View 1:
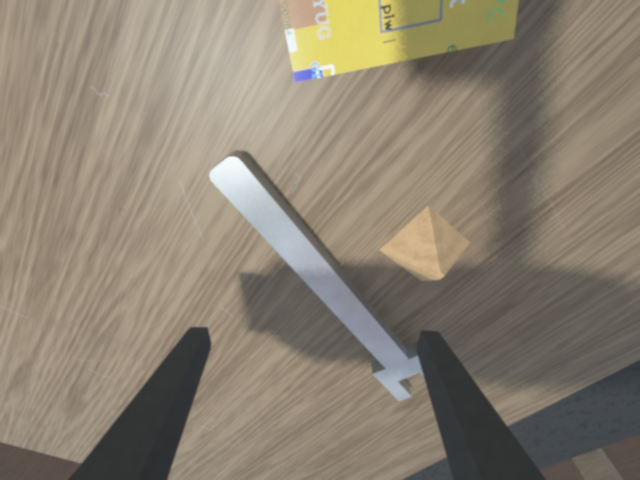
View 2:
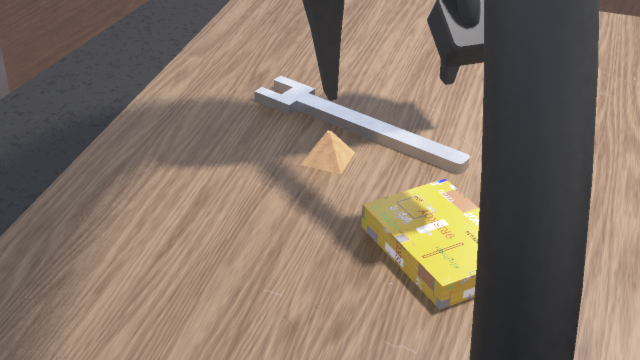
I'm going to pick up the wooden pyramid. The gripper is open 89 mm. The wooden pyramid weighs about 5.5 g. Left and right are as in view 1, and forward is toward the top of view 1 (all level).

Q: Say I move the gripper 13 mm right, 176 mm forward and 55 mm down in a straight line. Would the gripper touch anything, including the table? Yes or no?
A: Yes
